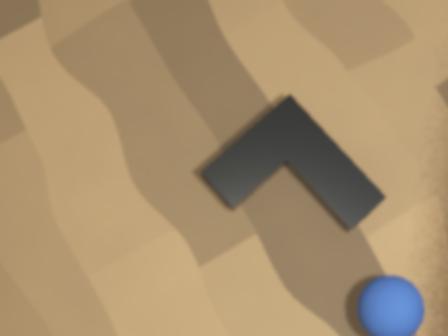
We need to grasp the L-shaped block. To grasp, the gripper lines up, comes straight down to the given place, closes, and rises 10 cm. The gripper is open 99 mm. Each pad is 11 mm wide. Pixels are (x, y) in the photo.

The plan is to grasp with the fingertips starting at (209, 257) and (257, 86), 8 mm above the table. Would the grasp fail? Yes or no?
Yes
